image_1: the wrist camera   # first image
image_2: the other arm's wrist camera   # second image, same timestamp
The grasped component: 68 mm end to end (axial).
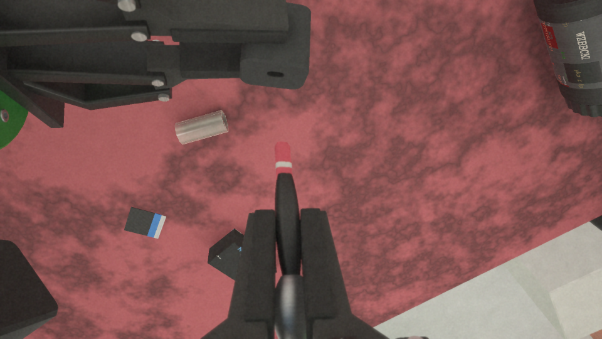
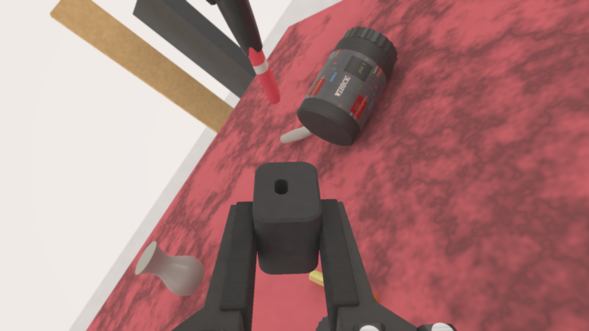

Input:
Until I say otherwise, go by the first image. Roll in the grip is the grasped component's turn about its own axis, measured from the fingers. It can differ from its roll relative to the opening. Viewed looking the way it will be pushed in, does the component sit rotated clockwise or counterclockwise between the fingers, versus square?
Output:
clockwise

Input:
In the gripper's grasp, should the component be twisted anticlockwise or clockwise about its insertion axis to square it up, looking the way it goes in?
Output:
Anticlockwise

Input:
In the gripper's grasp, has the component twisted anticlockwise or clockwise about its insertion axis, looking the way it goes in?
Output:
Clockwise

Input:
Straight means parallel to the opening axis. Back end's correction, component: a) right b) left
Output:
b

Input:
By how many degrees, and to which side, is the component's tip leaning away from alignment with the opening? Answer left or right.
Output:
5.3 degrees, left

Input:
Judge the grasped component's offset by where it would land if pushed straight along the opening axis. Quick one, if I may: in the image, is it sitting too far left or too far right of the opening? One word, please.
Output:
right

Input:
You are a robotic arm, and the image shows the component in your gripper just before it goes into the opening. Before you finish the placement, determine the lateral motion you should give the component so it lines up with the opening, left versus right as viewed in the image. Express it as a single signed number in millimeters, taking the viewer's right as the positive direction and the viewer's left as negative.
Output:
-4 mm

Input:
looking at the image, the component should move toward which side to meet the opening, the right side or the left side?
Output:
the left side

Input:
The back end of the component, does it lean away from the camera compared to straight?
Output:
No

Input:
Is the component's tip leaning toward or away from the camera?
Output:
It's leaning away from the camera.
